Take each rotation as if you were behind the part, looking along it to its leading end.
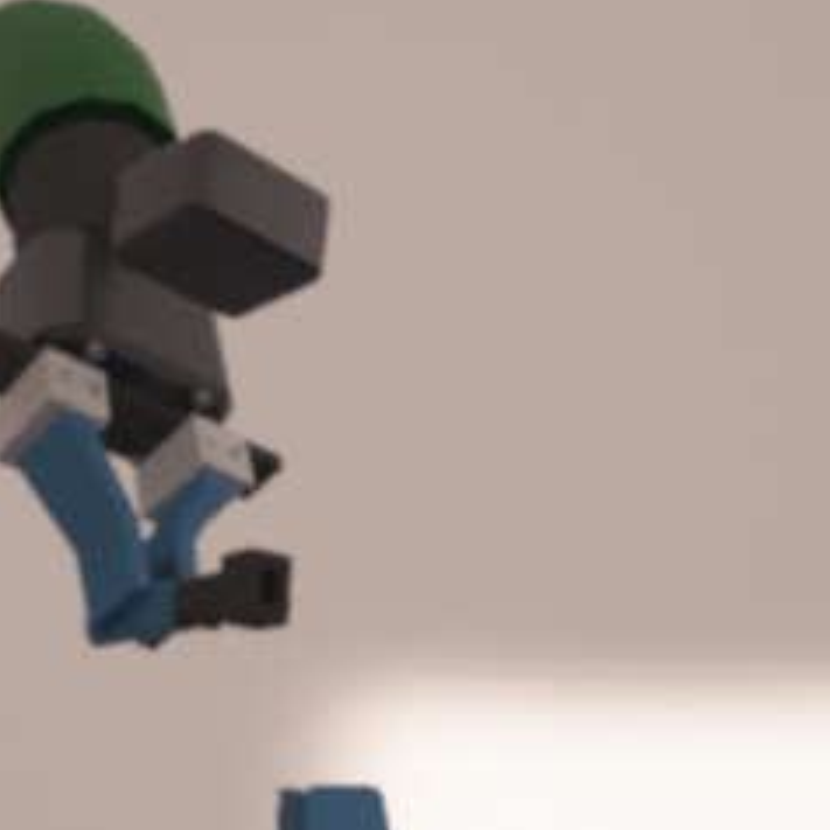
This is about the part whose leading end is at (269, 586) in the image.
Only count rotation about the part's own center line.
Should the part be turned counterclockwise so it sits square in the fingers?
Yes
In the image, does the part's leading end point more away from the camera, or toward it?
Toward
